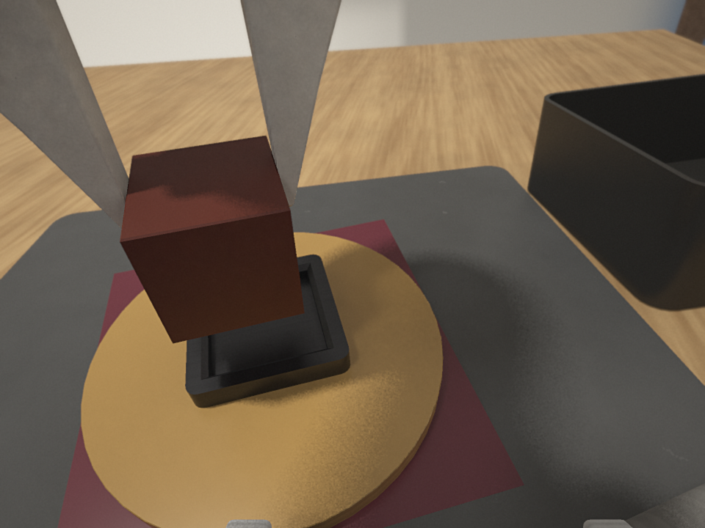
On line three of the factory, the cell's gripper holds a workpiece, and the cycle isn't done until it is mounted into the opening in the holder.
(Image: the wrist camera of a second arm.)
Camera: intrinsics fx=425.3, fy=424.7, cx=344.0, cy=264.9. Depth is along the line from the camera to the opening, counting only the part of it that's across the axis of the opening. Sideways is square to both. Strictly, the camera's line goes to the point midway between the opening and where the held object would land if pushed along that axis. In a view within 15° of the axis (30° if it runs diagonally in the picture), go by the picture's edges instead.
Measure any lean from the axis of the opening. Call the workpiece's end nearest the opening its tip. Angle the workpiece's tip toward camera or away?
toward
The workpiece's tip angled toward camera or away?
away
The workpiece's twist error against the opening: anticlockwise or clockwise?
The twist error is anticlockwise.
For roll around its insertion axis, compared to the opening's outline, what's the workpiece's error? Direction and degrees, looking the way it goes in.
Counterclockwise 2°
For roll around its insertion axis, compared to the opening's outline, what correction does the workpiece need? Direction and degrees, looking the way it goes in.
Clockwise 2°
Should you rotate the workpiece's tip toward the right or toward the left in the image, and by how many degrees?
Toward the right, 2°
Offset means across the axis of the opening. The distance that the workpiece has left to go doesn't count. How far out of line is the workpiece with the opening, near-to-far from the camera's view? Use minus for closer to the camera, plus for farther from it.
-4.5 mm
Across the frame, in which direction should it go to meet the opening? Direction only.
right
